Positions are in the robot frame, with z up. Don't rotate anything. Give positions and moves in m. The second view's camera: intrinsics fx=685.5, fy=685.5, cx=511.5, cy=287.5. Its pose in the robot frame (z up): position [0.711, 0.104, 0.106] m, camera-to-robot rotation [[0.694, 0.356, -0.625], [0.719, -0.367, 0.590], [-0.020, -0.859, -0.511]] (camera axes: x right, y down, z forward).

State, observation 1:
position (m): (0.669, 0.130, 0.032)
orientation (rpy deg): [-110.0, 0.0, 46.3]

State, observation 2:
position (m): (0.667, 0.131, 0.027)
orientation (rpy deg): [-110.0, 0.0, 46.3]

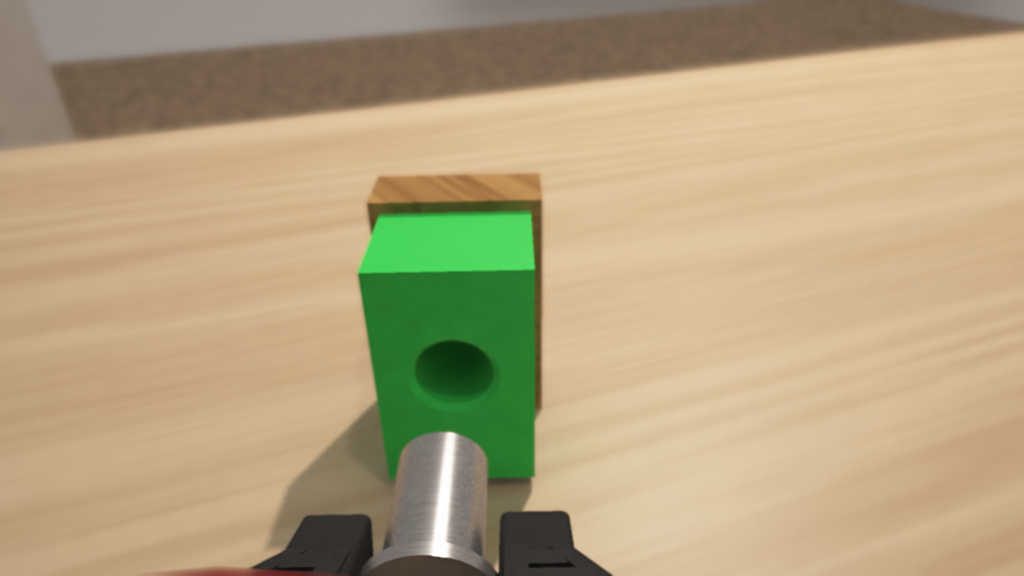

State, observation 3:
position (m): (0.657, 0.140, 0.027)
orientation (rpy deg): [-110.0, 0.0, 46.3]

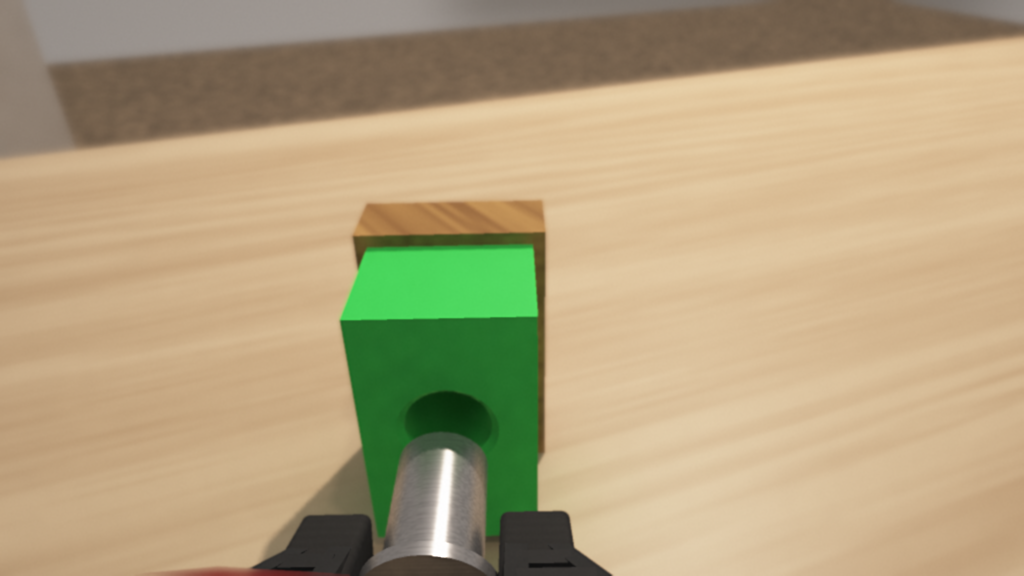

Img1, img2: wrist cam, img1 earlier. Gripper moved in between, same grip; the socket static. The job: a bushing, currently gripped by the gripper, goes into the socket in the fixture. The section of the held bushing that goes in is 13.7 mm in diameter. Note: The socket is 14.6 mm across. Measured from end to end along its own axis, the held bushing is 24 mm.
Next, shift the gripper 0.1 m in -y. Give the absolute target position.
(0.657, 0.040, 0.027)

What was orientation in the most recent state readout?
[-110.0, 0.0, 46.3]

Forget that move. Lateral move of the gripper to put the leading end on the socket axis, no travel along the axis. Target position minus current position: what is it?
(0.000, 0.000, 0.000)

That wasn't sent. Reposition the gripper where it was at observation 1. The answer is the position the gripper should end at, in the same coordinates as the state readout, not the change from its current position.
(0.669, 0.130, 0.032)
